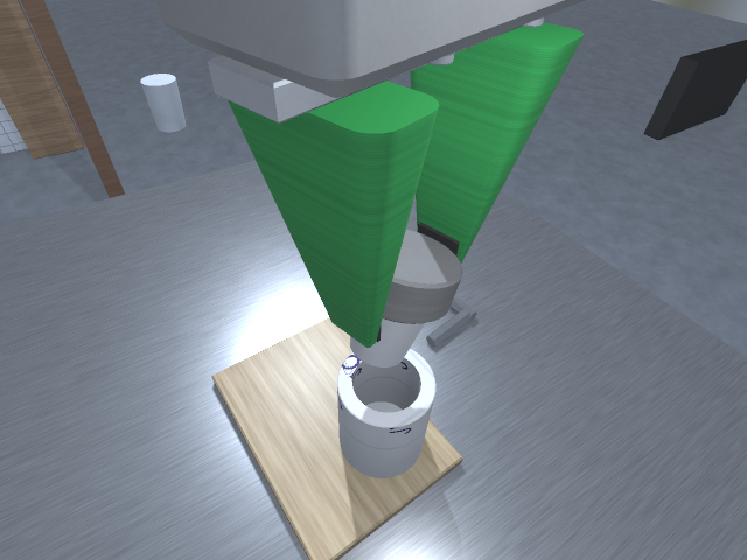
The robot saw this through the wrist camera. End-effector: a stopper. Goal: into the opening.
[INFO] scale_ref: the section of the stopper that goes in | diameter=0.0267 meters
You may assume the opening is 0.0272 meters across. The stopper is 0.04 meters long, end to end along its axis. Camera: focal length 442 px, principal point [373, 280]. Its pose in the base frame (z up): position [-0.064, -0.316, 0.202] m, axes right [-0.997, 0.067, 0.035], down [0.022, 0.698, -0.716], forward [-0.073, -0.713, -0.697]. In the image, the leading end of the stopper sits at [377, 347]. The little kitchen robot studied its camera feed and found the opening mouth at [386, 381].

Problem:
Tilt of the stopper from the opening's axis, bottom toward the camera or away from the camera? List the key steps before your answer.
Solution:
Bottom at [377, 347]
30 mm back along its center line: [398, 277]
If it were straight, that would be at [381, 288]
The difference has a component of 15.5 px away from the camera
At about 2.21 px/mm, that's 15.5 / 2.21 = 7.0 mm
Its back end leans asin(7.0 / 30) = 13° that way, so its bottom points toward the camera
Final answer: Toward
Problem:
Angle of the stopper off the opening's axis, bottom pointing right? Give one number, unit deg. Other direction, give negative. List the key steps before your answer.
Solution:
Bottom at [377, 347]
30 mm back along its center line: [398, 277]
If it were straight, that would be at [381, 288]
The difference has a component of 16.6 px right
At about 3.16 px/mm, that's 16.6 / 3.16 = 5.3 mm
Its back end leans asin(5.3 / 30) = 10° that way, so its bottom points left
Final answer: -10
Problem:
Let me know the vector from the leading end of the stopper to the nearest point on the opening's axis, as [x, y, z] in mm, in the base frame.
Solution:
[-4.7, -0.1, 0.0]
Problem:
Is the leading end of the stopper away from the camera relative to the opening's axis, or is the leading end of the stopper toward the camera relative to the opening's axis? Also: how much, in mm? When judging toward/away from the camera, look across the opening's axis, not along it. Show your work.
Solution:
Bottom at [377, 347], opening at [386, 381]
Gap along the axis ≈ 22.1 mm
Pushed straight in, it lands at [374, 381]
Its miss has a component of 1.8 px toward the camera
Scale that way ≈ 2.19 px/mm
Offset = 1.8 / 2.19 = 0.8 mm
Final answer: Toward, 0.8 mm
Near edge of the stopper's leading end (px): [376, 366]
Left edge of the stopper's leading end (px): [350, 341]
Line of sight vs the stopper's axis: 51°
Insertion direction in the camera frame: [-0.04, 0.72, 0.70]
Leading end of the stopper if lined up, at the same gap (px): [390, 346]
